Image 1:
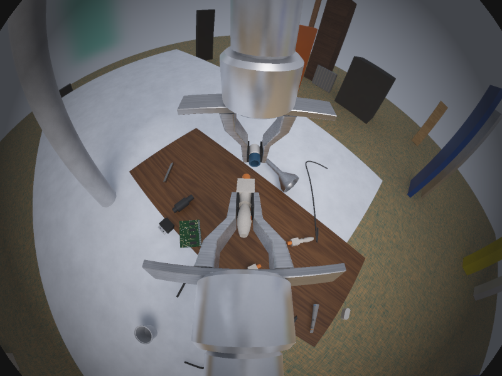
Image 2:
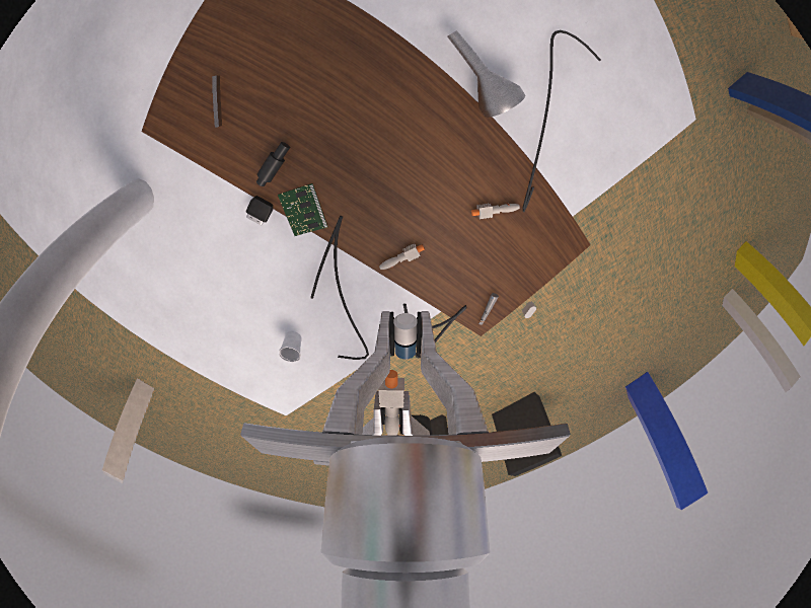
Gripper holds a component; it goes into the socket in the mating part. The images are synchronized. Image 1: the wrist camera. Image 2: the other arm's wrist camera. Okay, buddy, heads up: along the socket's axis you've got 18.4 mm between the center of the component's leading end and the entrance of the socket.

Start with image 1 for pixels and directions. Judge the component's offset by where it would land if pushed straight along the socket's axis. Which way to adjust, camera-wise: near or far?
Far.
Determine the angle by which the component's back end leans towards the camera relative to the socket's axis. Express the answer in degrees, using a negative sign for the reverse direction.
11
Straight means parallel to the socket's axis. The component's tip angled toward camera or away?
away
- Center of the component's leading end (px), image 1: (246, 176)
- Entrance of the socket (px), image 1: (254, 163)
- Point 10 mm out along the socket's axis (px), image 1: (254, 171)
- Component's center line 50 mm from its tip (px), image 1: (244, 221)
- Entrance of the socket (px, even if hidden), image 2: (405, 350)
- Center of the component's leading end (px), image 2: (391, 373)
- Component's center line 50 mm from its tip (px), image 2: (392, 425)
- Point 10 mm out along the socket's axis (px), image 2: (405, 362)
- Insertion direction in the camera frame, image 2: [0.00, -0.76, -0.65]
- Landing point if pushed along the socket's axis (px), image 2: (390, 353)
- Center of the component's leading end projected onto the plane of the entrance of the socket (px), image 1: (246, 161)
